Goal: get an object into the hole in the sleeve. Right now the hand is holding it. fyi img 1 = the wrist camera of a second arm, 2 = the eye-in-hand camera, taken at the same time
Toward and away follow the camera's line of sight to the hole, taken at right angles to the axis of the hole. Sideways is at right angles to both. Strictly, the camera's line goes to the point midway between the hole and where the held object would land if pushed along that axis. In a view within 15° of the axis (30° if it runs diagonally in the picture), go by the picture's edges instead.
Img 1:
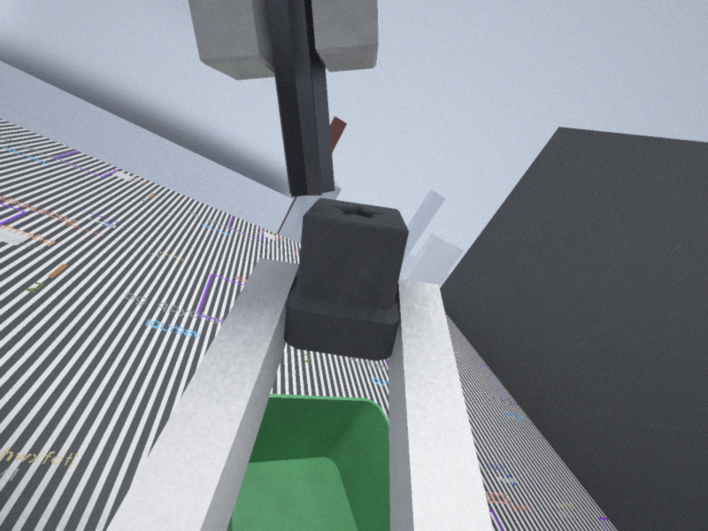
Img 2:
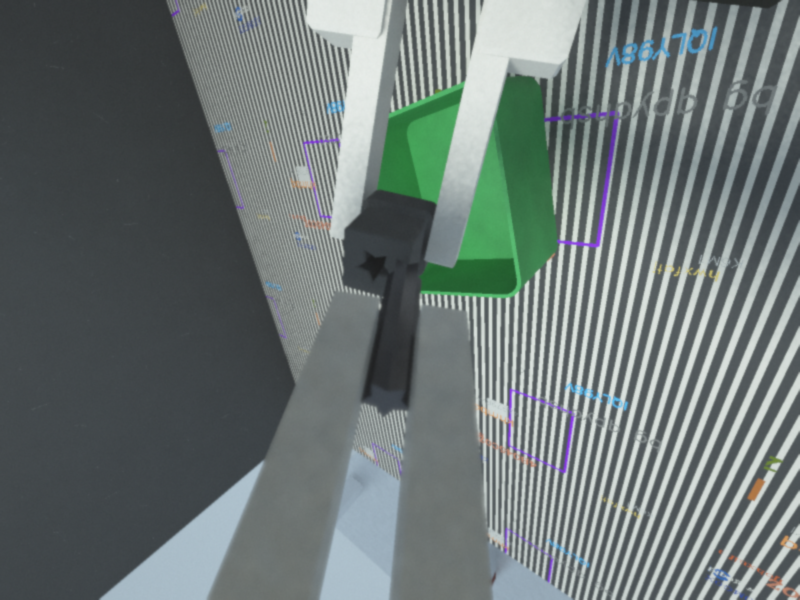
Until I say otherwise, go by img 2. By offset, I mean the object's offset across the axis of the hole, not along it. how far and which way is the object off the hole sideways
6.8 mm right

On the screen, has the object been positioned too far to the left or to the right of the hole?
It has been positioned too far to the right.

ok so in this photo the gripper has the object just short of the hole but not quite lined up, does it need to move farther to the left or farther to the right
farther to the left

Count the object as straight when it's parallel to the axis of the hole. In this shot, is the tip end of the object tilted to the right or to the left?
It's tilted to the left.

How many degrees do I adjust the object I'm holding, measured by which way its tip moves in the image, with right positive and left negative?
11°

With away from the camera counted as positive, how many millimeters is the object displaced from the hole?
-4.8 mm
